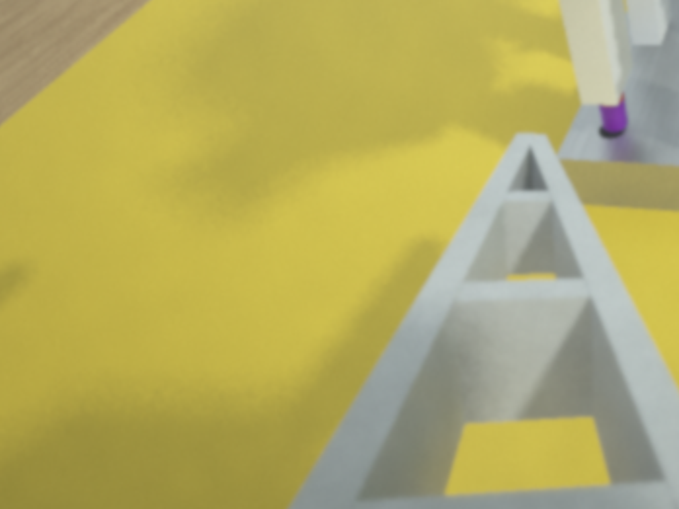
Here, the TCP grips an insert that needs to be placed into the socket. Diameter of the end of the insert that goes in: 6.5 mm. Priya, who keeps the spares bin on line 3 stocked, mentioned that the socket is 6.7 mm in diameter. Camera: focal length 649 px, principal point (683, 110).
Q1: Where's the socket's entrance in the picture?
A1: (612, 130)
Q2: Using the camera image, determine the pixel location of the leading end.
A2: (615, 123)
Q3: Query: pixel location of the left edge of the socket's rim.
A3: (598, 132)
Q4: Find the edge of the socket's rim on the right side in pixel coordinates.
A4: (625, 127)
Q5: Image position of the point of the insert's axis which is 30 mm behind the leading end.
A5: (595, 14)
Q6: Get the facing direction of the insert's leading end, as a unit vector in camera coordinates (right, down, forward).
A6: [0.08, 0.79, 0.61]
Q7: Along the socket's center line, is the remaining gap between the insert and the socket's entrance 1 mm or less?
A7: yes
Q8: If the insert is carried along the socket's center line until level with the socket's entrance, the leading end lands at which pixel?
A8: (615, 124)
